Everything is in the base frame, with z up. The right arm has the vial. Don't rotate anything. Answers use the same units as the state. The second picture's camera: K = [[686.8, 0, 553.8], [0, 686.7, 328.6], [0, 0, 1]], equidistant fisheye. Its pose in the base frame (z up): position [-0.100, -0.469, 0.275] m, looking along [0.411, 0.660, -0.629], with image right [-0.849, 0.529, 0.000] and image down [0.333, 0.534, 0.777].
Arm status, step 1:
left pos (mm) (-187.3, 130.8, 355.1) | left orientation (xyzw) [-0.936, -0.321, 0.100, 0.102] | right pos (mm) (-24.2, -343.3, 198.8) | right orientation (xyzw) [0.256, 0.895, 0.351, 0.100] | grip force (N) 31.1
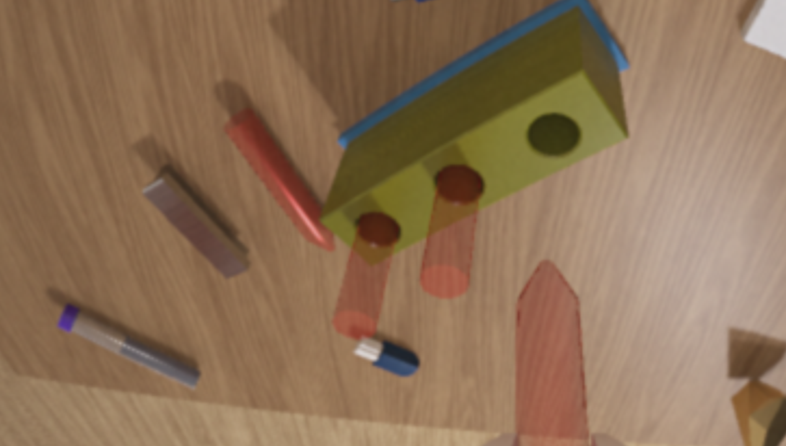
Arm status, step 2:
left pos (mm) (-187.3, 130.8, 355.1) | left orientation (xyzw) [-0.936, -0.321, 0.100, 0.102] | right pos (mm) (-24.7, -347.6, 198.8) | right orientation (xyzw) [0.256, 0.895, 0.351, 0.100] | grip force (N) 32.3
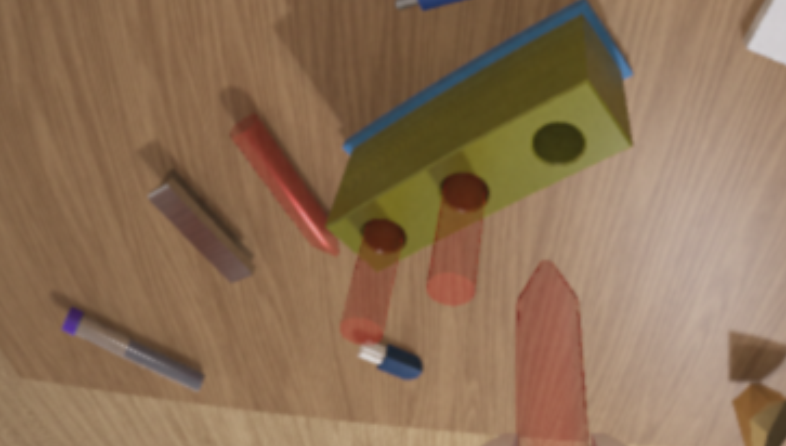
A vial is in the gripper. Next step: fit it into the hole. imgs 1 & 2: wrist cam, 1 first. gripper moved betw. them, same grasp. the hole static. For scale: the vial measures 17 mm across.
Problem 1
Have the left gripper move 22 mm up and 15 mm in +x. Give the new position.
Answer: (-172.3, 130.8, 377.1)
